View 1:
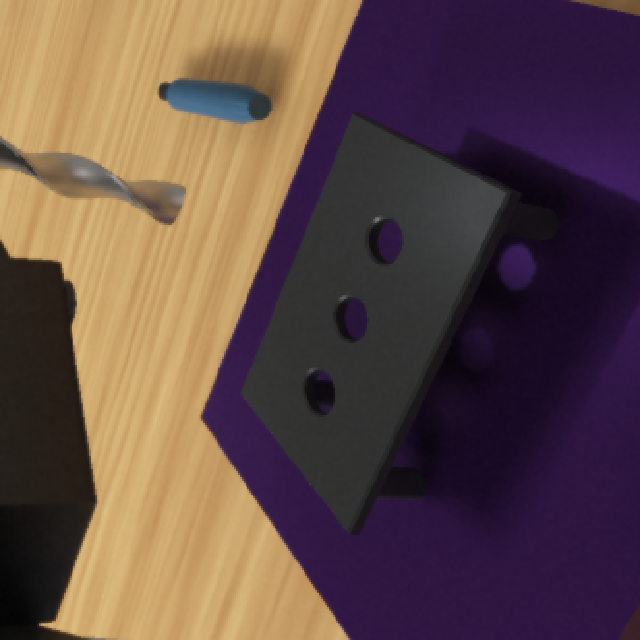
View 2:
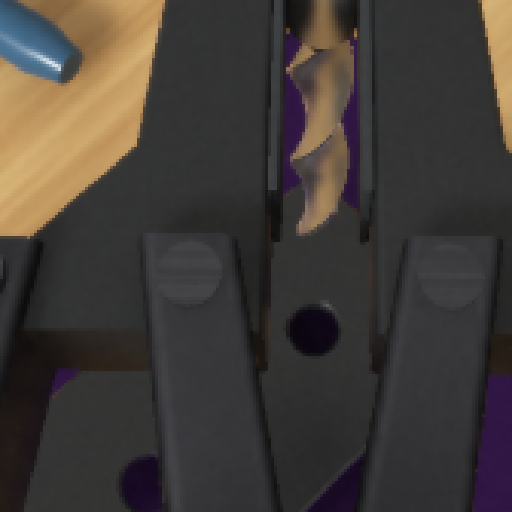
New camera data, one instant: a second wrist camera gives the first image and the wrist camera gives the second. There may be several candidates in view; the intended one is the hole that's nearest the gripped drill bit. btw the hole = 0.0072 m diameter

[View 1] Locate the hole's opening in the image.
(383, 240)
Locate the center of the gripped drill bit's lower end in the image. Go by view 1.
(176, 206)
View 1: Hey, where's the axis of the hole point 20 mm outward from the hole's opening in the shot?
(280, 224)
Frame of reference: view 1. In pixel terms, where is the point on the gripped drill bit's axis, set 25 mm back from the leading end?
(21, 161)
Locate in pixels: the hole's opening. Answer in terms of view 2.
(314, 327)
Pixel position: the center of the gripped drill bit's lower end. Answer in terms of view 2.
(317, 217)
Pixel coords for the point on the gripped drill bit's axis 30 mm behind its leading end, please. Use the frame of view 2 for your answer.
(321, 54)
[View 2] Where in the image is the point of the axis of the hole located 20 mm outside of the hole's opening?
(314, 276)
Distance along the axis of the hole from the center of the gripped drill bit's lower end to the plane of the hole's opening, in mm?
38.6 mm
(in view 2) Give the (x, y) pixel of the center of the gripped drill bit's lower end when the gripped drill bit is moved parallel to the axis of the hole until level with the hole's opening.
(316, 326)
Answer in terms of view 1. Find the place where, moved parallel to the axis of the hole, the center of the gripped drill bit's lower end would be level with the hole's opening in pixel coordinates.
(384, 238)
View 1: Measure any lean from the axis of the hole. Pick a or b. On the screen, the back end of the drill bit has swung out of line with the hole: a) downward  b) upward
b
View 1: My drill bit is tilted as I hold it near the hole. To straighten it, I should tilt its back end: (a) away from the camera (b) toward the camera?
b
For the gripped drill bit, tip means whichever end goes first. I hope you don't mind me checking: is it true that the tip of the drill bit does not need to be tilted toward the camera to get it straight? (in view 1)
Yes
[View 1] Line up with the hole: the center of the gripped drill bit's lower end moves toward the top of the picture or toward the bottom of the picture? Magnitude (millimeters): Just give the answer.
Down, 0.3 mm
